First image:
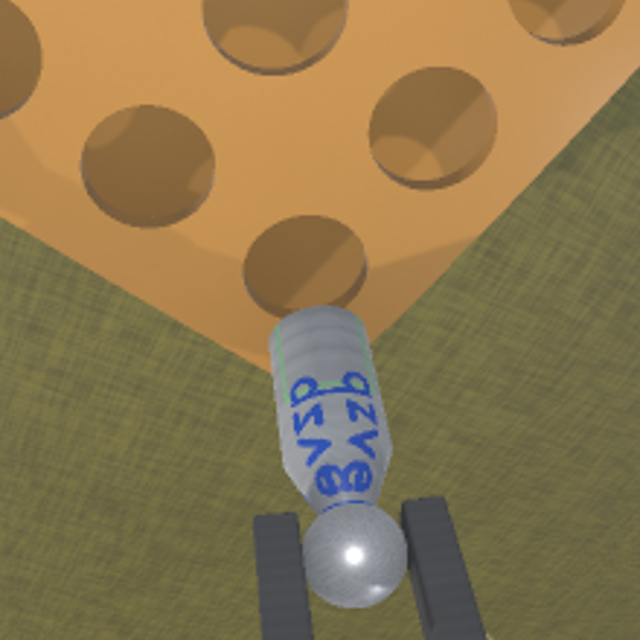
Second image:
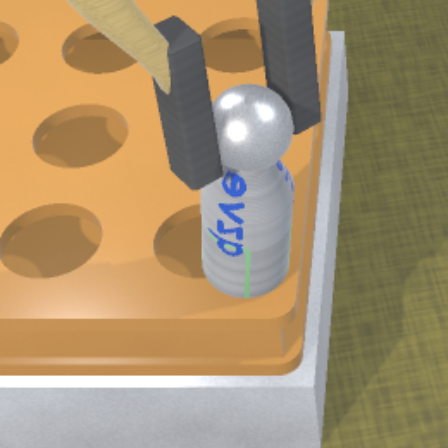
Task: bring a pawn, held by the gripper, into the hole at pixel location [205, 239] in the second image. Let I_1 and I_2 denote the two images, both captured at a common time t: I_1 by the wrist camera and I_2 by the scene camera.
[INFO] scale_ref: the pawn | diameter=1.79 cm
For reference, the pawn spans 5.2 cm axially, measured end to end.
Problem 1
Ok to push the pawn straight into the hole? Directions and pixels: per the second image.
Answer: No. Swing the pawn's back end 5 degrees to the left and 10 degrees away from the viewer, pivoting on its leading end. Move the pawn 7.5 mm to the left and 11.0 mm away from the viewer. Then push it straight in.
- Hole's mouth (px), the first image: (305,270)
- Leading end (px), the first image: (317,337)
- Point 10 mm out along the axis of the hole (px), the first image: (312,302)
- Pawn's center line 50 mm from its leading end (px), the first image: (359,590)
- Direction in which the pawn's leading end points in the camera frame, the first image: [-0.08, -0.68, 0.73]
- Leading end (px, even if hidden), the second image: (245,262)
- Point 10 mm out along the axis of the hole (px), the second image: (199,206)
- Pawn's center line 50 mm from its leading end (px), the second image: (249,106)
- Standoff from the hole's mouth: 2.4 mm
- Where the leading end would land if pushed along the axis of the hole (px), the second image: (246,270)
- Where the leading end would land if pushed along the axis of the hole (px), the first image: (315,330)
